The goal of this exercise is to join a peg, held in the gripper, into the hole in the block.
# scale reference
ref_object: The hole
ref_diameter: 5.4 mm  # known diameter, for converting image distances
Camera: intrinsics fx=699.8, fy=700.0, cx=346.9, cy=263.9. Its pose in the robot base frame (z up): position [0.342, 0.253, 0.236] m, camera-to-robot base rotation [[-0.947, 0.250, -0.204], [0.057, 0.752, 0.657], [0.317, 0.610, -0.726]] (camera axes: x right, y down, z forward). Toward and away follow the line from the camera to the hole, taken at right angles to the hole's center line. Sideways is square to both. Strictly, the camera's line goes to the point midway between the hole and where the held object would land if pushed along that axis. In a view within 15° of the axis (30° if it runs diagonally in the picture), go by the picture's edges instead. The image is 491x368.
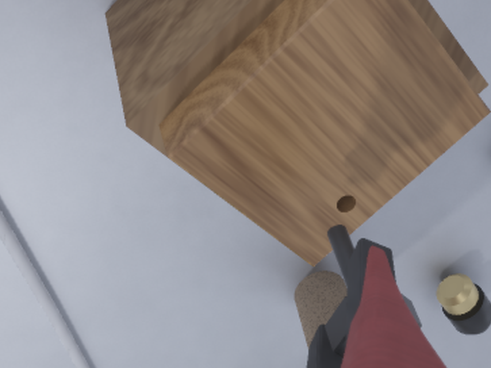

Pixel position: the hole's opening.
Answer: x=346, y=203
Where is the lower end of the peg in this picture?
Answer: x=336, y=231
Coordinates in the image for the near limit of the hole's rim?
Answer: x=342, y=196
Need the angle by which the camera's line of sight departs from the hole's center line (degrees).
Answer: 39
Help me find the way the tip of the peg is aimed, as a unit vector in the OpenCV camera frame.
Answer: [-0.29, -0.76, 0.59]
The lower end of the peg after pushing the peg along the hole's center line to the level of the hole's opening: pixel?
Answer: x=318, y=198
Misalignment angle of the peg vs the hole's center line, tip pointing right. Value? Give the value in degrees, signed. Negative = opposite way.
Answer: +6
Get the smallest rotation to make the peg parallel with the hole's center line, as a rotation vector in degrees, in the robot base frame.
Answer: [12, -2, 0]
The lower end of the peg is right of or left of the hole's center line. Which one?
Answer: Left
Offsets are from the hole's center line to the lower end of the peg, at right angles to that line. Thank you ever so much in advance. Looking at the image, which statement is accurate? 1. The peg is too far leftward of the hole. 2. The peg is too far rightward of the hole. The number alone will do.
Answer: 1
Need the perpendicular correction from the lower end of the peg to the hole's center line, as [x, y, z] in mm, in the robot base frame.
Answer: [-7.1, 3.9, 0.0]
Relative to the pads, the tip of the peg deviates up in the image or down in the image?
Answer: Up
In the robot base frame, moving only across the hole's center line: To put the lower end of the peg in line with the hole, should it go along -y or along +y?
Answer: +y
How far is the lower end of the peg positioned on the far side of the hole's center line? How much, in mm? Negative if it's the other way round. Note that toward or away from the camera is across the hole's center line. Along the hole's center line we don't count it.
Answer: -6.1
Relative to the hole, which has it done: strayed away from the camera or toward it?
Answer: toward
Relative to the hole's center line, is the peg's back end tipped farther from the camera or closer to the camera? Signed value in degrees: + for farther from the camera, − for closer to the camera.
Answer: +10
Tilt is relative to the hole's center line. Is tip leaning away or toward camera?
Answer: toward
